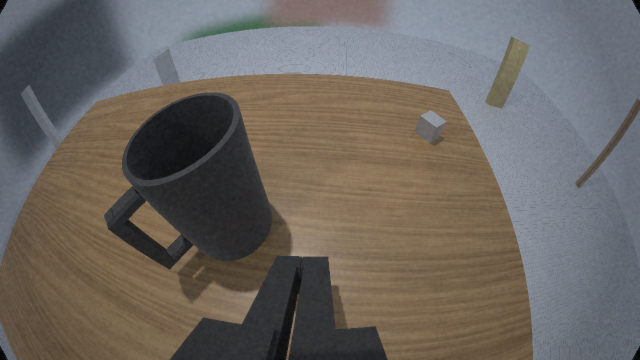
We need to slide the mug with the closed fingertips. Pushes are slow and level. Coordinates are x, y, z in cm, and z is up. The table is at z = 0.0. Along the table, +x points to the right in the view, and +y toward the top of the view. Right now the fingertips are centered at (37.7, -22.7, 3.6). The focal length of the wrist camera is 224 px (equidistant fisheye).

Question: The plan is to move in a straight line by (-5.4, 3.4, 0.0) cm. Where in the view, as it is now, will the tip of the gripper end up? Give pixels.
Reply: (226, 215)

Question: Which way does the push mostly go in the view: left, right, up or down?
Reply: left

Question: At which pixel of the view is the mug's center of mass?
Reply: (204, 196)

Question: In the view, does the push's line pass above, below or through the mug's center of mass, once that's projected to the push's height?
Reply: Through it

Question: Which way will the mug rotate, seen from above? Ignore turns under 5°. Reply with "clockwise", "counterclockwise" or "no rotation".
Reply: no rotation
